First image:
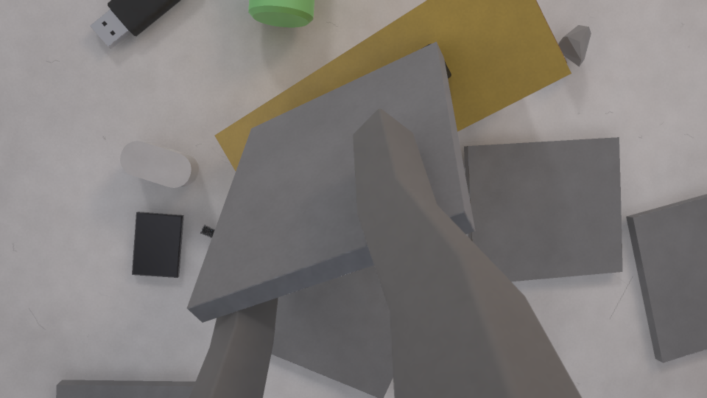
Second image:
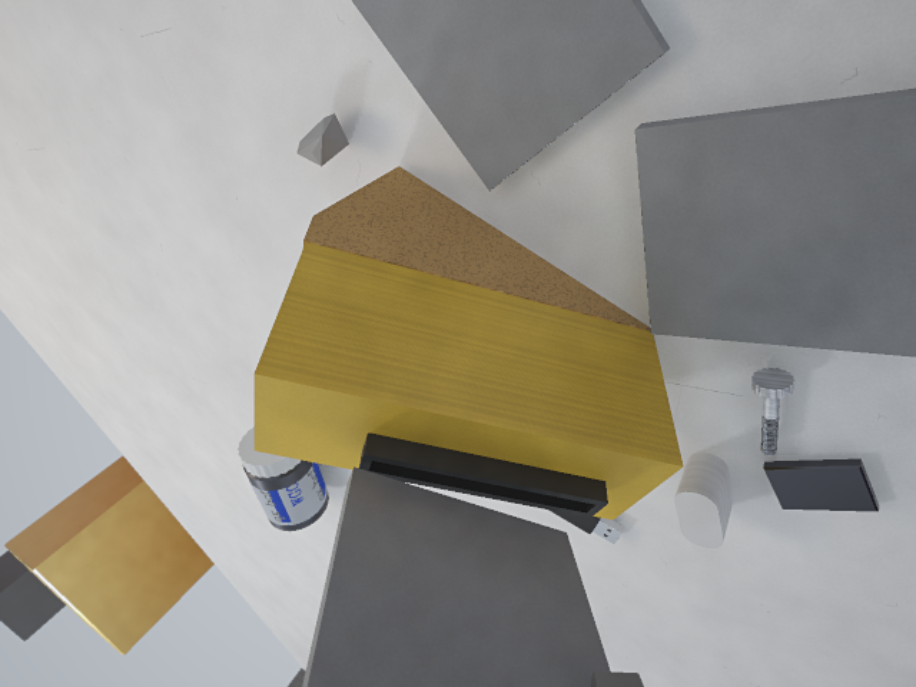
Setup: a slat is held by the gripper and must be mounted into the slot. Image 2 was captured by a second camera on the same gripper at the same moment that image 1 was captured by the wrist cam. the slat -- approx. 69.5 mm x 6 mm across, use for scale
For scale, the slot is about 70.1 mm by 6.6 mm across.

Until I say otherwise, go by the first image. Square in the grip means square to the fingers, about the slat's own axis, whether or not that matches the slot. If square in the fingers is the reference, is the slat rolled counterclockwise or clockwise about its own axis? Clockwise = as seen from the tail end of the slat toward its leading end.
Clockwise
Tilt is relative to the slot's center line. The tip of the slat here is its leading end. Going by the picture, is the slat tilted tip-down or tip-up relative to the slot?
tip-up
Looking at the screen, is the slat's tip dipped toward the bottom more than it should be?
No
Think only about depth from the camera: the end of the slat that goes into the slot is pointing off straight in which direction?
Away from the camera
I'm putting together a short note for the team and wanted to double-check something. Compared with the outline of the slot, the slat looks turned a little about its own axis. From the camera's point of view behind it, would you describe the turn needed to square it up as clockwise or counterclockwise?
Counterclockwise
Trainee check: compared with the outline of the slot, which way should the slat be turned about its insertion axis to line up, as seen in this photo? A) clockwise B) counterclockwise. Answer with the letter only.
B
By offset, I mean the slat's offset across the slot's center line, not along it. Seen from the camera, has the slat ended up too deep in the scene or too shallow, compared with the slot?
Too shallow
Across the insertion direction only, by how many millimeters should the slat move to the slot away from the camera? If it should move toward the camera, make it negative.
+4.6 mm
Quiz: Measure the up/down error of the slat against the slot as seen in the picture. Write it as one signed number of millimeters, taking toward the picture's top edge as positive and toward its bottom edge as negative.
+6.8 mm
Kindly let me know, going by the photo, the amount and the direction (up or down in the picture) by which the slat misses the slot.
Up, 6.8 mm
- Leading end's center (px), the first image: (342, 94)
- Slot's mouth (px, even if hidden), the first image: (342, 116)
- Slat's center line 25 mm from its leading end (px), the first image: (336, 136)
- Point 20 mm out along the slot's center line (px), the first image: (321, 126)
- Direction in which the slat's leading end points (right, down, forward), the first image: [0.05, -0.63, 0.77]
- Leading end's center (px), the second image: (460, 507)
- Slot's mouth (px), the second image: (484, 488)
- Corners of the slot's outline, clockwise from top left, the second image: (372, 460), (596, 504), (586, 513), (368, 470)
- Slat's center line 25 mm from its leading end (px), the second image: (465, 573)
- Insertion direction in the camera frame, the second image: [0.07, -0.76, 0.65]
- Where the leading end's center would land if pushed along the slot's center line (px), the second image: (461, 493)
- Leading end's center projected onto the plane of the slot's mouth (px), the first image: (346, 93)
